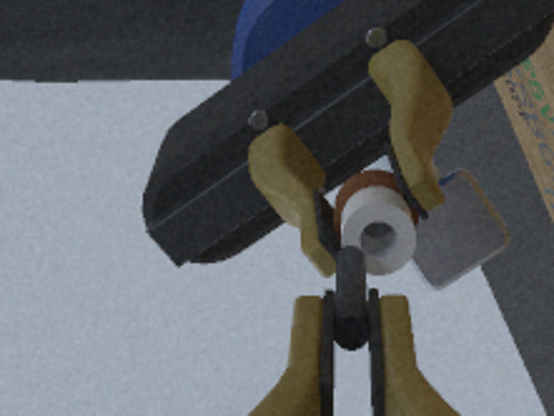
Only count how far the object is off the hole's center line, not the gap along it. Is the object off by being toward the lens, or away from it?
Away from the lens, 2.8 mm.
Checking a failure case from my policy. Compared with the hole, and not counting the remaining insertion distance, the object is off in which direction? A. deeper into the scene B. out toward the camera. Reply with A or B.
A
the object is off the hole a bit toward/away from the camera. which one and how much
away, 2.8 mm
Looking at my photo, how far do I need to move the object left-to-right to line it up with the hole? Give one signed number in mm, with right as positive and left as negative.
+4.8 mm
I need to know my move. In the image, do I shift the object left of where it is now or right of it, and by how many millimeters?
Right of it, 4.8 mm
